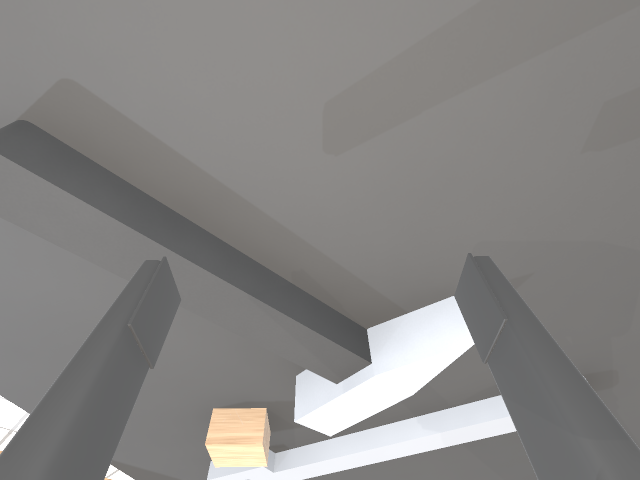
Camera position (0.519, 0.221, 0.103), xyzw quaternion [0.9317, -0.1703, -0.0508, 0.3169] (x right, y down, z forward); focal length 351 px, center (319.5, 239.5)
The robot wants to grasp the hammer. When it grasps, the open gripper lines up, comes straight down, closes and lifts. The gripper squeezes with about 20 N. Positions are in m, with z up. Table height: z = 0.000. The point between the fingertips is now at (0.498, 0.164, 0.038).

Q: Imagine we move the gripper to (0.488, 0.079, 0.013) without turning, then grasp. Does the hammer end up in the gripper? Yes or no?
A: Yes
